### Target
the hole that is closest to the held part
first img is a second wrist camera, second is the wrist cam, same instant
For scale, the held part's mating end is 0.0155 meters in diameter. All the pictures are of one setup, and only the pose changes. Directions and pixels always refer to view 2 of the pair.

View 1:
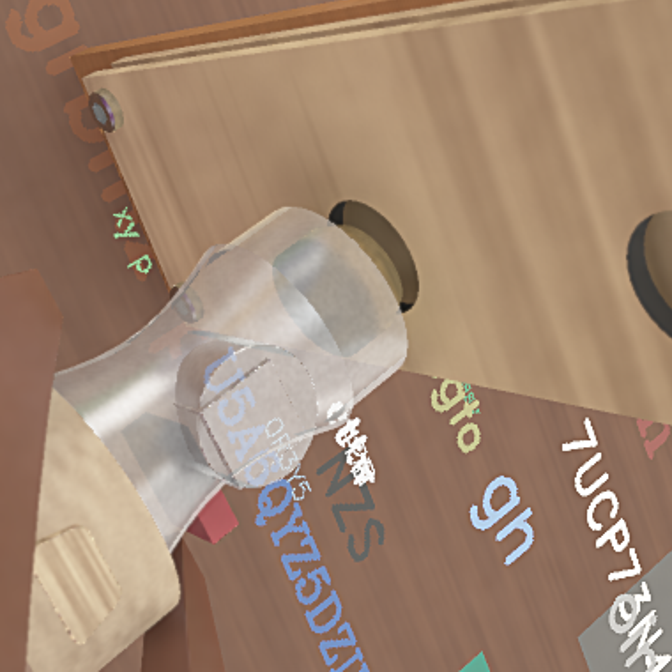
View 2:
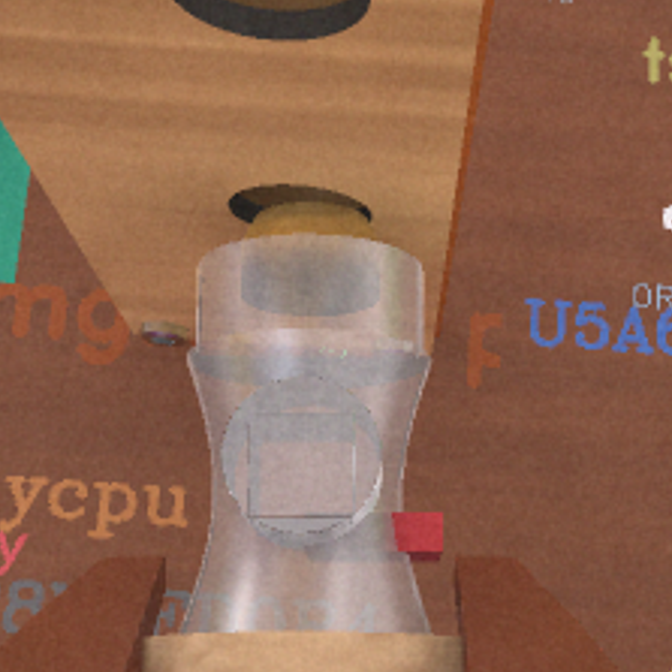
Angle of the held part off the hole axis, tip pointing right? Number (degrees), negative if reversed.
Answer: -4
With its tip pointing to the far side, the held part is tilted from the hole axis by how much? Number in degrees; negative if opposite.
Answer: 0
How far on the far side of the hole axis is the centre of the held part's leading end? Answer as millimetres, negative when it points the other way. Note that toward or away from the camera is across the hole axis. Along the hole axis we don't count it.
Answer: 1.2
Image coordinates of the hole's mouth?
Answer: [300, 212]
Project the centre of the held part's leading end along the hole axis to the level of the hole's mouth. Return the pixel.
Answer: [311, 217]
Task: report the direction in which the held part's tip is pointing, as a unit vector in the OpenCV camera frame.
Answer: [0.00, -0.97, 0.26]

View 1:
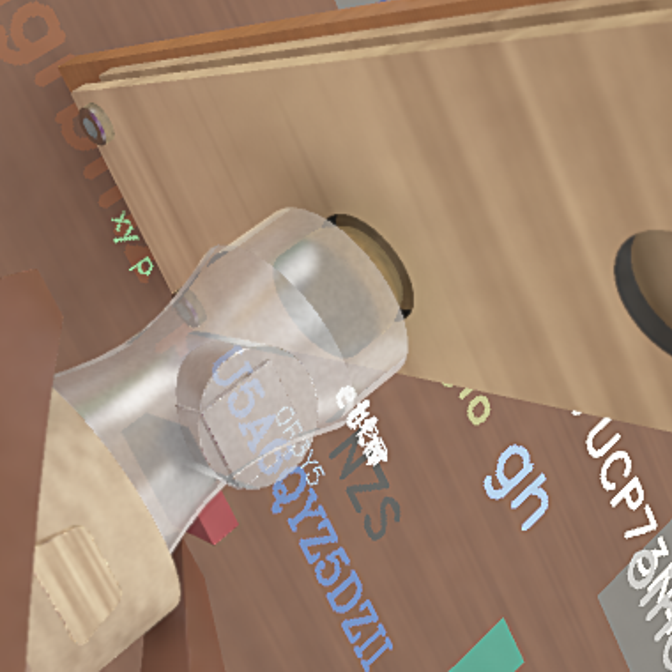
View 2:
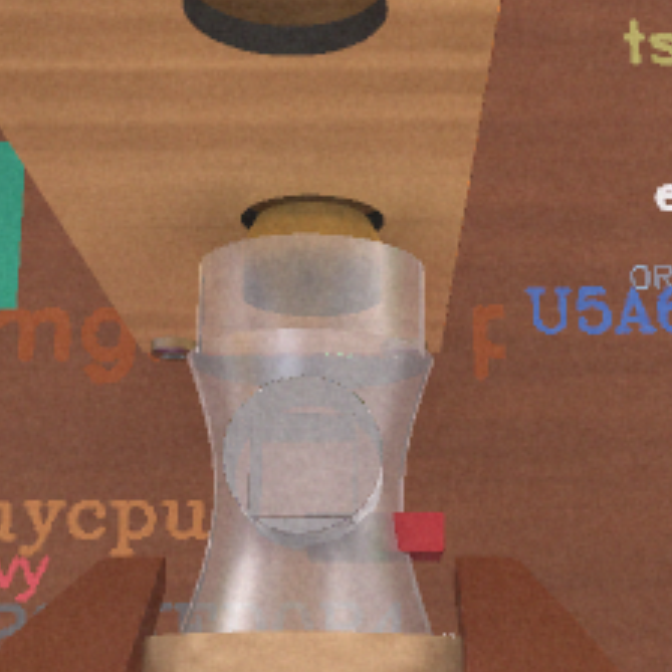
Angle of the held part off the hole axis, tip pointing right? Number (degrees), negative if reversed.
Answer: 0
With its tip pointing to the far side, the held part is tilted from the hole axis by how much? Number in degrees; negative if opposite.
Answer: 0
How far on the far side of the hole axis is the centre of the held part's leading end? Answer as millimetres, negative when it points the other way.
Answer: 0.0
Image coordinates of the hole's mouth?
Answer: [312, 220]
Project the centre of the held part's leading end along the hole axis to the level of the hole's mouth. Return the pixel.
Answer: [312, 221]
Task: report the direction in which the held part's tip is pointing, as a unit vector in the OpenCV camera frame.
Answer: [0.00, -0.97, 0.26]

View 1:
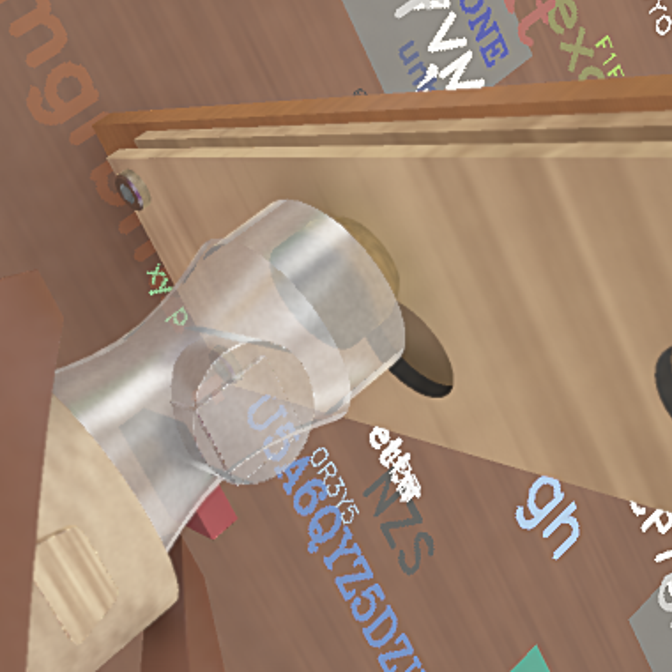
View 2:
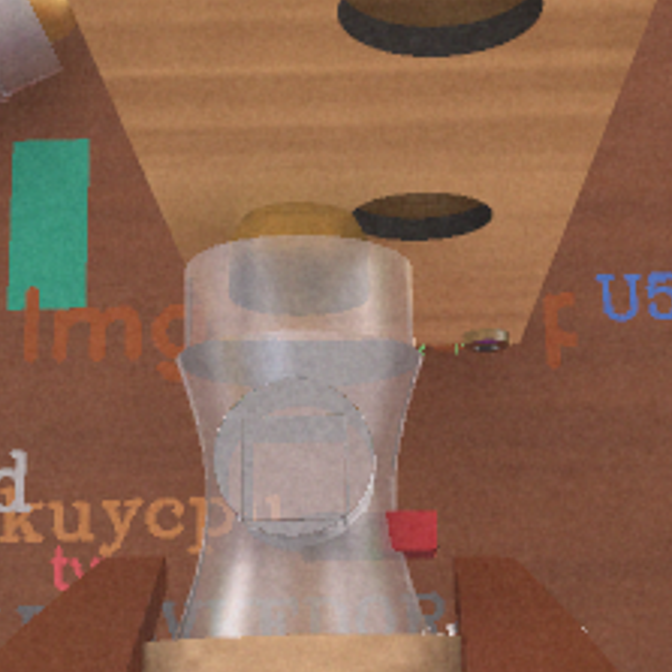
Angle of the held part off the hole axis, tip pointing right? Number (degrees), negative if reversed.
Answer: 0
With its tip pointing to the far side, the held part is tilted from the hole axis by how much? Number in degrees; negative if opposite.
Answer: 0
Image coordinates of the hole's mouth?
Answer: [421, 217]
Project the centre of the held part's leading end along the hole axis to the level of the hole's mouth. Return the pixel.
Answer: [298, 220]
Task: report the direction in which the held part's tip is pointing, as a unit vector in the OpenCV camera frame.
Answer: [-0.02, -0.97, 0.24]

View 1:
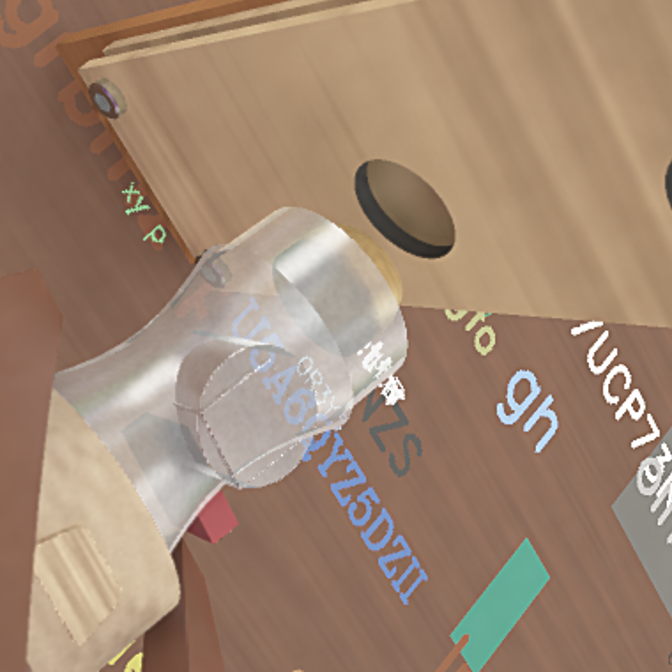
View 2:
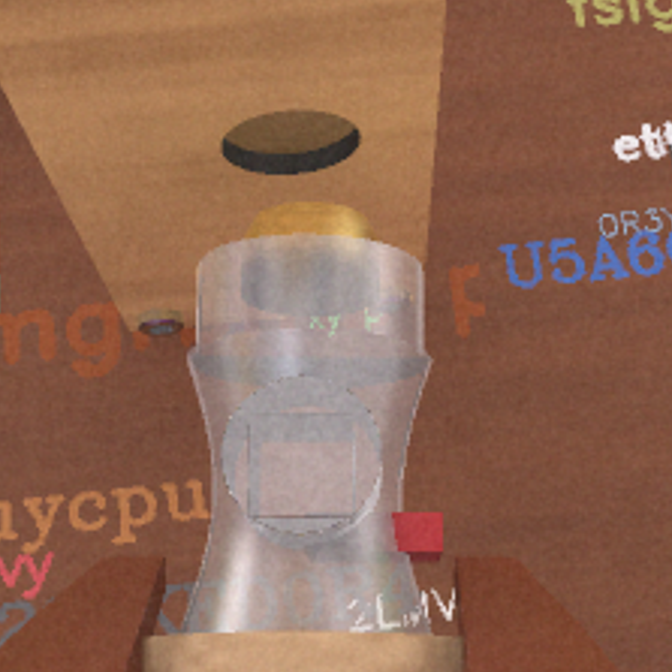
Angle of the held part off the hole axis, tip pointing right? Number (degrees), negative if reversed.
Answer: 6
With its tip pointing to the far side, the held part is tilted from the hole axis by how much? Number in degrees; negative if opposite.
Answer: -4
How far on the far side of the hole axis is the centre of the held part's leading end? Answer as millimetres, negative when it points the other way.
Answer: -0.9
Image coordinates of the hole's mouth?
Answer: [291, 143]
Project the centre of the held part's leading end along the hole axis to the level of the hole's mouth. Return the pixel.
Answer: [303, 139]
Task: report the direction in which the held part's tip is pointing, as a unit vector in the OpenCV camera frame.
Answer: [0.00, -0.97, 0.26]

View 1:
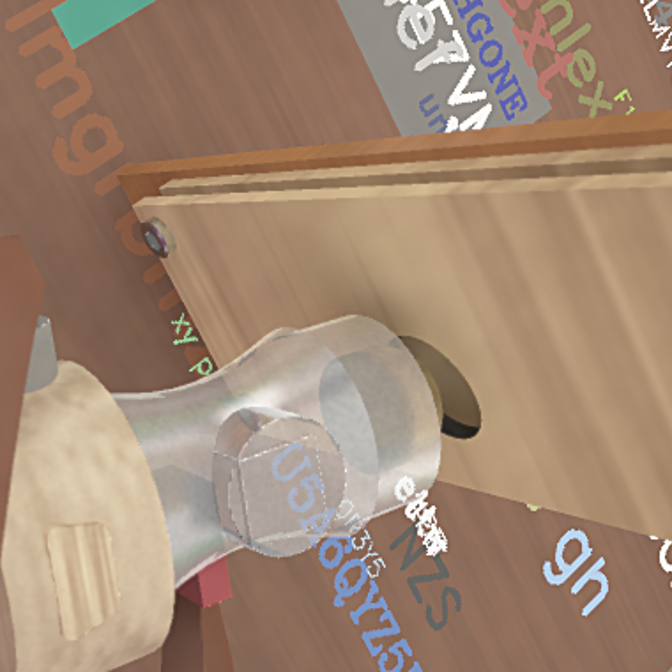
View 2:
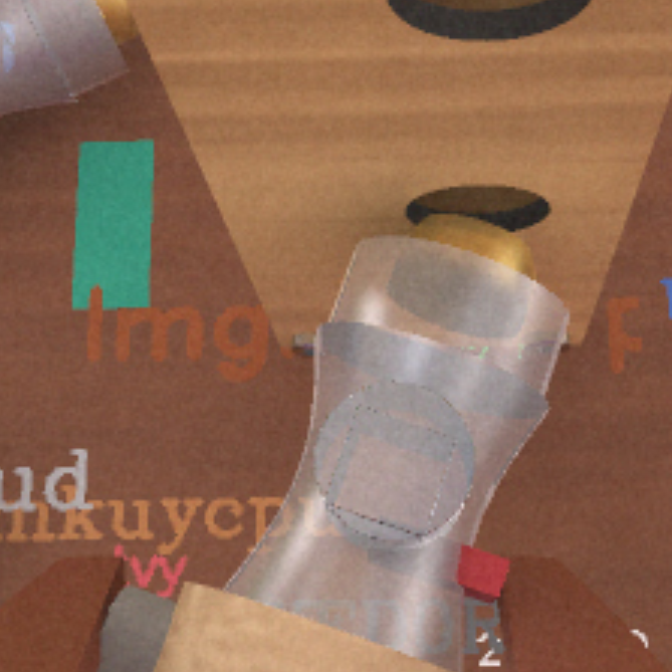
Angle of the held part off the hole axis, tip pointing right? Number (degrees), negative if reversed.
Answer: 19
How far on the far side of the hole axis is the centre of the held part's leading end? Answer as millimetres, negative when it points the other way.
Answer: 1.9
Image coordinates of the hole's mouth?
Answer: [477, 211]
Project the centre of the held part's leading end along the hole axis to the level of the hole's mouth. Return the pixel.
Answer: [476, 217]
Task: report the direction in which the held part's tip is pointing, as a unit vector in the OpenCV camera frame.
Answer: [0.33, -0.91, 0.24]
